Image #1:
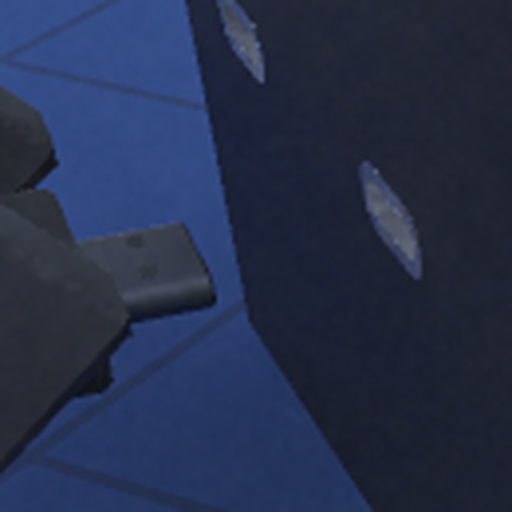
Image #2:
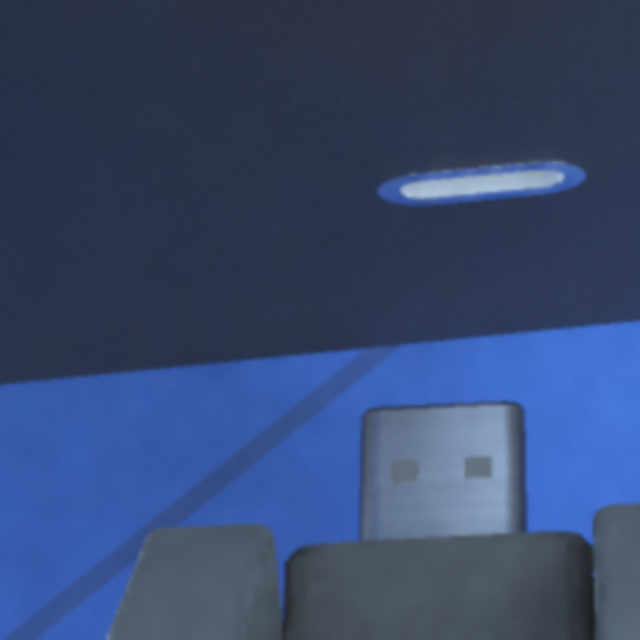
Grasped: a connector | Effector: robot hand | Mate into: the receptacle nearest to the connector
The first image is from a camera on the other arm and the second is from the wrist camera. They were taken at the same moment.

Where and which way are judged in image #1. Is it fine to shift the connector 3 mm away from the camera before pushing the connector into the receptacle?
No. That move goes the wrong way. Tilt the connector's back end 3 deg down in the image, pivoting on its tip. Twist it 4 deg counterclockwise, as seen from its back end. Shift the connector 3 mm toward the camera. Then slide it straight in.
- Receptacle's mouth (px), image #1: (390, 218)
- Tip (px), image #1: (200, 263)
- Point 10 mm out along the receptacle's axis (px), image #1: (232, 258)
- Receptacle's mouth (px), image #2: (482, 183)
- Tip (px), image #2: (443, 408)
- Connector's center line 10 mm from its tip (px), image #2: (443, 611)
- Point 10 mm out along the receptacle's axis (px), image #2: (492, 369)
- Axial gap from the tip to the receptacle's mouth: 11 mm
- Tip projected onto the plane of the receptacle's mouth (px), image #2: (434, 195)
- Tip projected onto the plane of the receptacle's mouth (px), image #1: (379, 218)

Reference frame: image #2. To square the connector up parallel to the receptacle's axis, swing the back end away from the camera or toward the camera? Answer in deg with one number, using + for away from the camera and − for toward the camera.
+2

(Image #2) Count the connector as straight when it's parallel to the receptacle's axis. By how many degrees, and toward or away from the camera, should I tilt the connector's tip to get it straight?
2 degrees, toward the camera.

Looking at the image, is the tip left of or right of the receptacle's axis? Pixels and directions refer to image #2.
Left

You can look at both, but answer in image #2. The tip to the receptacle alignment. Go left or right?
Right
